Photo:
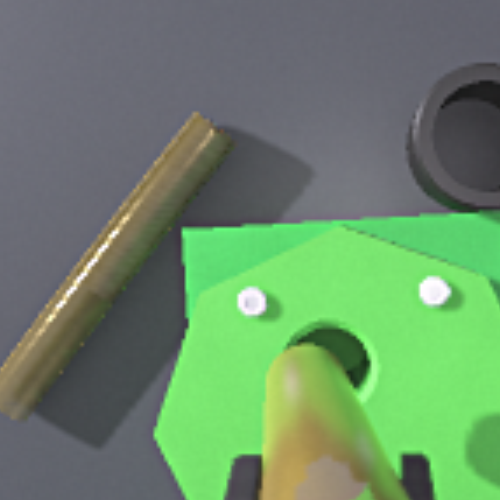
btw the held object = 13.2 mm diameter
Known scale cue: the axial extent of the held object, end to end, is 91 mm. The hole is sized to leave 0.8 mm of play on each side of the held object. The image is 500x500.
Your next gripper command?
Tilt the held object's back end 5 degrees to the left, pivoting on its tip. Move the held object 3 mm to the right. Then guide it straight in.
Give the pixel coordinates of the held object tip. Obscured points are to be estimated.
(306, 383)
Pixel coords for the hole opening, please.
(329, 368)
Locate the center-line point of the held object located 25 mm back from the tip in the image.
(312, 414)
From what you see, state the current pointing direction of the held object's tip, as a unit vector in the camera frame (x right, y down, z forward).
[-0.09, 0.01, 1.00]
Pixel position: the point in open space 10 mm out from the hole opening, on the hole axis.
(327, 377)
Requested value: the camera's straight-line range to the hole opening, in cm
16.8 cm
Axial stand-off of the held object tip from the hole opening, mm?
Unclear when looking along the axis: probably 5 to 23 mm. A side view would help.
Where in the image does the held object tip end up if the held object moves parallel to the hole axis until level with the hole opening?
(311, 369)
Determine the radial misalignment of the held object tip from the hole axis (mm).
3
